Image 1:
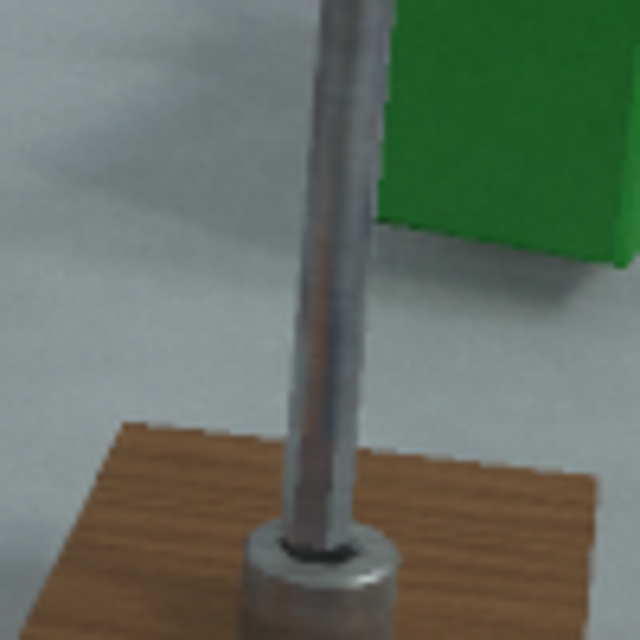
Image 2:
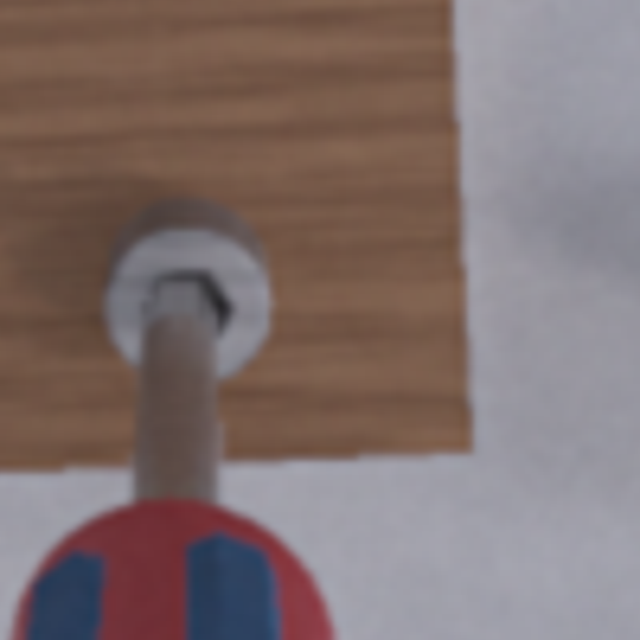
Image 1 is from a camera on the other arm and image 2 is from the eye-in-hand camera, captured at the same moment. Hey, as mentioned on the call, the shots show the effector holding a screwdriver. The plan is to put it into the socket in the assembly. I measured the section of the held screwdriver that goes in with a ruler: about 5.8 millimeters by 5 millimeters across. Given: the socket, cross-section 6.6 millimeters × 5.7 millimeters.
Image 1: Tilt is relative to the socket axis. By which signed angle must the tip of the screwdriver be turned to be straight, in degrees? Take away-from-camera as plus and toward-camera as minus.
+5°

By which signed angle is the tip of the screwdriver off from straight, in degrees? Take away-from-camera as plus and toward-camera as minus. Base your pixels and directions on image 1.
-5°

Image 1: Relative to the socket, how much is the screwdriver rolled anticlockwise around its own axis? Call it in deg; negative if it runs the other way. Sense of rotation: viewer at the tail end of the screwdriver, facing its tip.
-2

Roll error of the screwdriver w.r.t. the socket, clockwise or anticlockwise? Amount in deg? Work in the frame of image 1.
2° clockwise
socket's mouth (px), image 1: [321, 546]
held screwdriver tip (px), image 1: [313, 542]
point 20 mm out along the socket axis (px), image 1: [339, 320]
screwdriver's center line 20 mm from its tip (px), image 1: [332, 308]
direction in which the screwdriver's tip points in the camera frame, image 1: [-0.08, 0.97, 0.23]
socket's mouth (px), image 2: [187, 310]
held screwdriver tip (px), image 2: [178, 312]
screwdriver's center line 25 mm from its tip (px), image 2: [177, 414]
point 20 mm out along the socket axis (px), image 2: [190, 413]
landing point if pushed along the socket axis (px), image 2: [178, 310]
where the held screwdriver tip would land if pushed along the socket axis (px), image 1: [313, 545]
